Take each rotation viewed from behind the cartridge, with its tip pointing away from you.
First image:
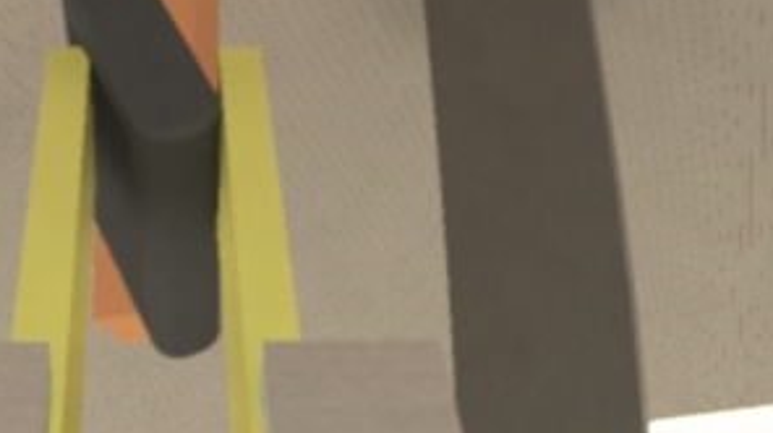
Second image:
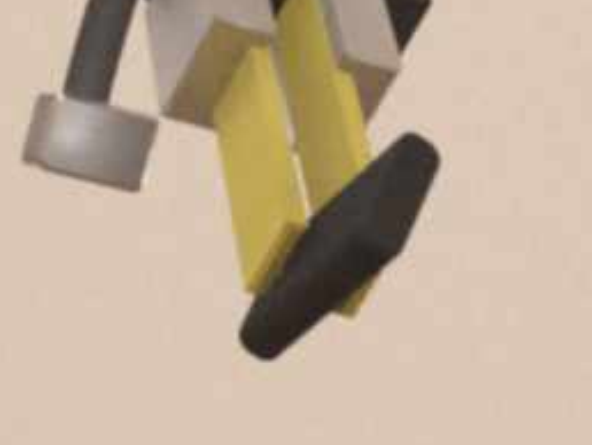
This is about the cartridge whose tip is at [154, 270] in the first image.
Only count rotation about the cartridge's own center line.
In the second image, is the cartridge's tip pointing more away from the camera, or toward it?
toward
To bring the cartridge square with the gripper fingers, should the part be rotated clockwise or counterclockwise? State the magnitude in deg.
clockwise, 22°
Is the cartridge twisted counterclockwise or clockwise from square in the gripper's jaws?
counterclockwise
